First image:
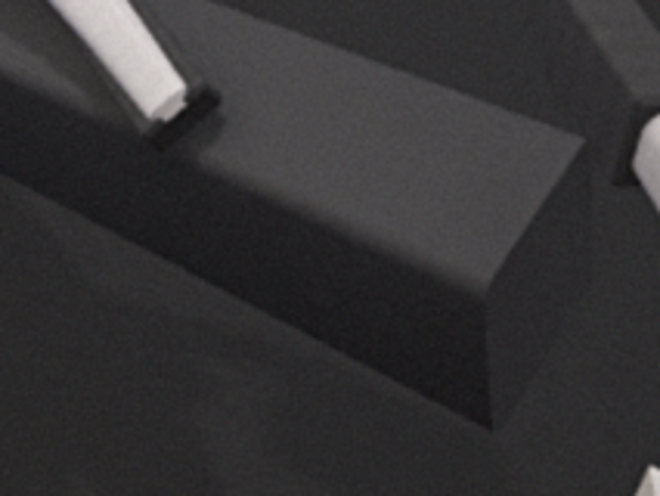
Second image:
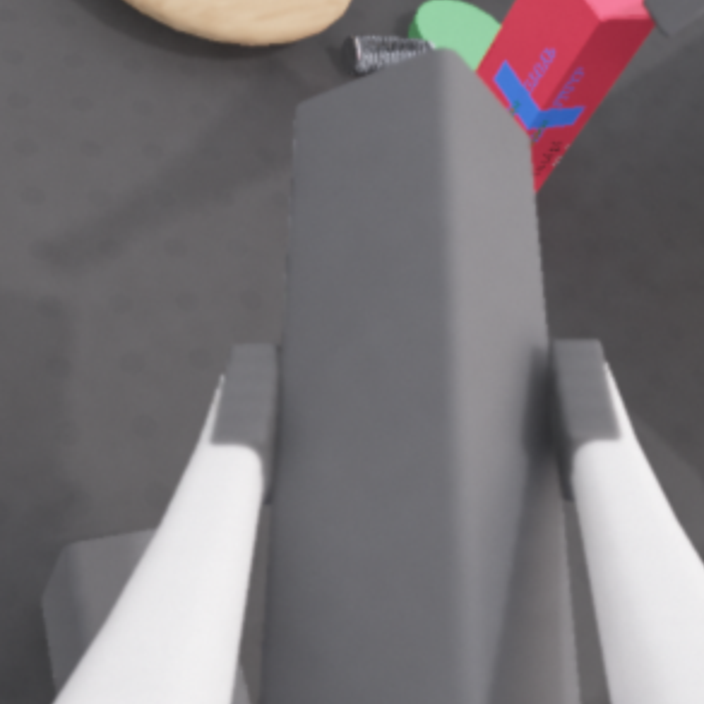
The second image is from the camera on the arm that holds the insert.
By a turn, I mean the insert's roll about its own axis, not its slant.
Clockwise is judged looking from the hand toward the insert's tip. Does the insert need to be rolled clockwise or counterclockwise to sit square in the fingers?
Clockwise
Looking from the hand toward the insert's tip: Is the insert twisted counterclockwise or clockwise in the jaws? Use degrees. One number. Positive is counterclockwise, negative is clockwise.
+30
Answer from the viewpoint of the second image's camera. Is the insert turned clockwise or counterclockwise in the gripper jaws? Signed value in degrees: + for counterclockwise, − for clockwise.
+30
